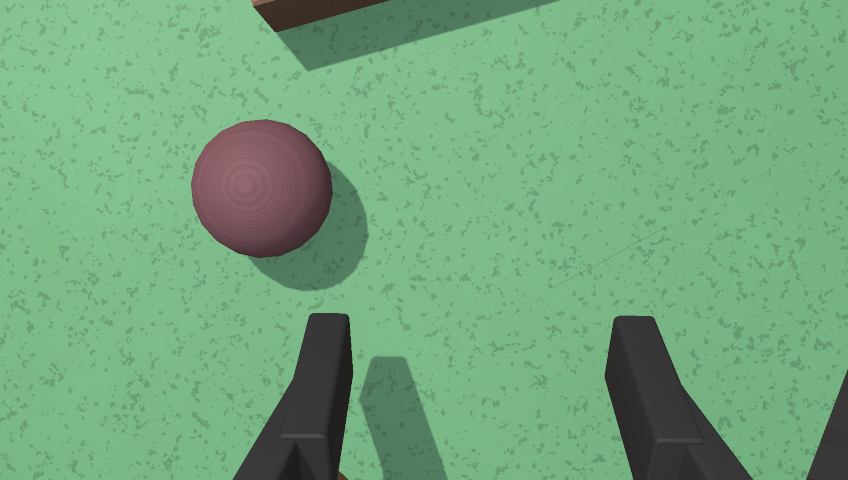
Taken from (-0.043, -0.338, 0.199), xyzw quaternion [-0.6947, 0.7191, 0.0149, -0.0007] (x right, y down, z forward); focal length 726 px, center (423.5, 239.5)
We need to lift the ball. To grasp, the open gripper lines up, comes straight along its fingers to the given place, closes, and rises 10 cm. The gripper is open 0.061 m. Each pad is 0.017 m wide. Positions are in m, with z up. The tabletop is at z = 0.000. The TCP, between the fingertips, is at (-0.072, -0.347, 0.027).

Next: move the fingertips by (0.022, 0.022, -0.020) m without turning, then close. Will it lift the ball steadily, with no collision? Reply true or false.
false

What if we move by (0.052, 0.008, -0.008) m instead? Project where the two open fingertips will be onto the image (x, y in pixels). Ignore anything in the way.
(315, 132) and (561, 133)

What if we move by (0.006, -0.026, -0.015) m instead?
(459, 307) and (697, 309)
